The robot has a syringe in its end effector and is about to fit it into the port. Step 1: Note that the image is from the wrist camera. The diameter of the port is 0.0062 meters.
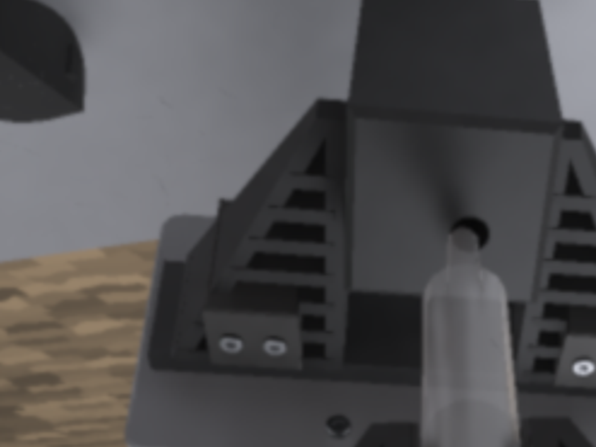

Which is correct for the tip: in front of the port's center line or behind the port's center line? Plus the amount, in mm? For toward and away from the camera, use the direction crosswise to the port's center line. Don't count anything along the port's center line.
Behind, 1.0 mm

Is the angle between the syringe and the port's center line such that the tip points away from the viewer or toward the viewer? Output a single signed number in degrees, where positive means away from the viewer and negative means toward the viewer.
0

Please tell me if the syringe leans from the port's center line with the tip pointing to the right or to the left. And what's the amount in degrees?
0°
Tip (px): [462, 241]
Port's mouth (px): [470, 234]
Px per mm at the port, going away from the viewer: 5.8
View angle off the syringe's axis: 29°
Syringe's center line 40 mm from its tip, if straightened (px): [468, 393]
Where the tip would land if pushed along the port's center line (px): [462, 240]
